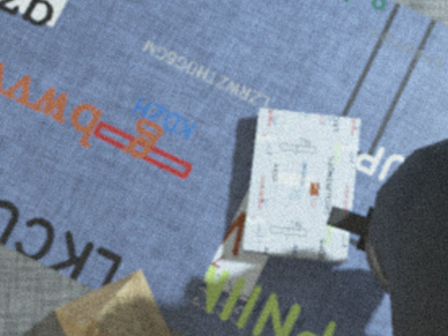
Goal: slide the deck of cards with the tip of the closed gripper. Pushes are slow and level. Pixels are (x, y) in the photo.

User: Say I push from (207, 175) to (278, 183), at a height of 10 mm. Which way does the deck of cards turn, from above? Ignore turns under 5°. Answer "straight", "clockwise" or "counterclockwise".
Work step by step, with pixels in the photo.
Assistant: In the photo, it goes mostly right.
The center of mass is at (302, 186).
The push's line passes through the center of mass.
Pushing right, through the center of mass, slides it with almost no turn.
Answer: straight
